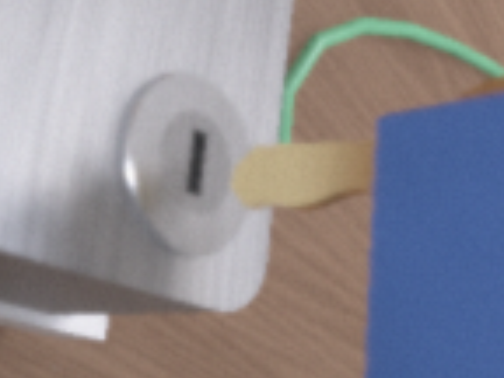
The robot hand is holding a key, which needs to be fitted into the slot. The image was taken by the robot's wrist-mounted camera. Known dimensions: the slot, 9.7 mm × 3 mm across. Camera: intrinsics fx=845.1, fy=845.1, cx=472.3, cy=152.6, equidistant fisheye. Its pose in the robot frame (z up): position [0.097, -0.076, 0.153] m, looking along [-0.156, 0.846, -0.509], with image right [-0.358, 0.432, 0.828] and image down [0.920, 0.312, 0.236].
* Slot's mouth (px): (196, 162)
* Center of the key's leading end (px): (237, 180)
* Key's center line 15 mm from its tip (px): (326, 179)
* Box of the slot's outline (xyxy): [185, 127, 207, 197]
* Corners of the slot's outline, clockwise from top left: (193, 127), (207, 134), (199, 197), (185, 192)
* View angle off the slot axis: 47 deg
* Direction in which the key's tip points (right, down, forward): [-0.90, 0.02, 0.44]
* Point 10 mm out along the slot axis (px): (249, 152)
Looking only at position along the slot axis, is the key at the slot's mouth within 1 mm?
No
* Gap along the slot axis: 0.0082 m
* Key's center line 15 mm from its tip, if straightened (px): (327, 165)
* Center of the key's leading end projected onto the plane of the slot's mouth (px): (194, 187)
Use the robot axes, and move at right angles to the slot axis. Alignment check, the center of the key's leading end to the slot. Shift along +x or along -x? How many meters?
0.0033 m -x
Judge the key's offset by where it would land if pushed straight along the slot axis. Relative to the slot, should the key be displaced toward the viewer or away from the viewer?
Away from the viewer
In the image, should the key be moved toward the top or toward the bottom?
Top
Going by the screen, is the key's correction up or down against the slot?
The correction is up on the screen.
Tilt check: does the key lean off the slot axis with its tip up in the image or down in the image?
Up
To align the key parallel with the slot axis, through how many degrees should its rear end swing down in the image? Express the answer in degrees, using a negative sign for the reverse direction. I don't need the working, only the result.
-6
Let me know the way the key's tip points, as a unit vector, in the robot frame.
[0.28, -0.01, -0.96]
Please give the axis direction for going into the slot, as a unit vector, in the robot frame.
[0.39, 0.00, -0.92]
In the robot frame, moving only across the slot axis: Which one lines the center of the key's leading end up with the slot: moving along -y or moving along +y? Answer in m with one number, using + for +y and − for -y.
-0.0002
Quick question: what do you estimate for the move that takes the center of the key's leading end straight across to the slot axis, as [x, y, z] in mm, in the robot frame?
[-3.3, -0.2, -1.4]
